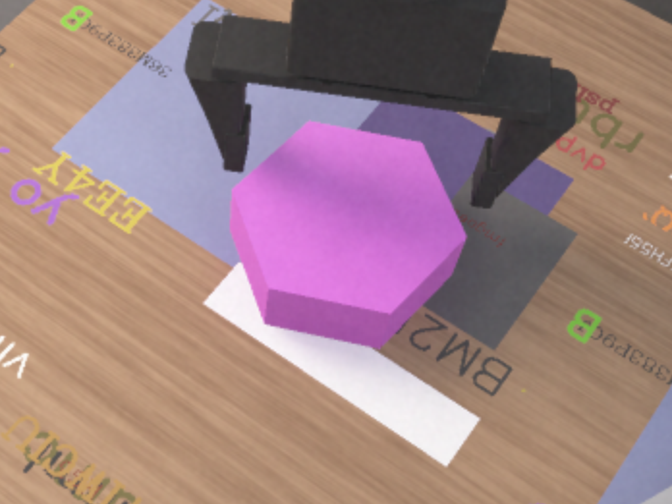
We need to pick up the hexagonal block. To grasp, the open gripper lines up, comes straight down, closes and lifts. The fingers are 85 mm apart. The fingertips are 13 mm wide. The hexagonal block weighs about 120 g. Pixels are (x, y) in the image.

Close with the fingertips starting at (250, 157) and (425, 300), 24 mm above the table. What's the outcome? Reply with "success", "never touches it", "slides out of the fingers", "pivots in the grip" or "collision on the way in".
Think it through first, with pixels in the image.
Way in: clear.
The fingers overlap it by 4 mm from their tips.
Width at the pads: 73 mm
Once gripped, the pads press on it head-on.
Weight: about 120 g
Center of mass: (343, 233), 6 mm horizontally from the middle of where it's gripped
The pads can hold that.
Answer: success
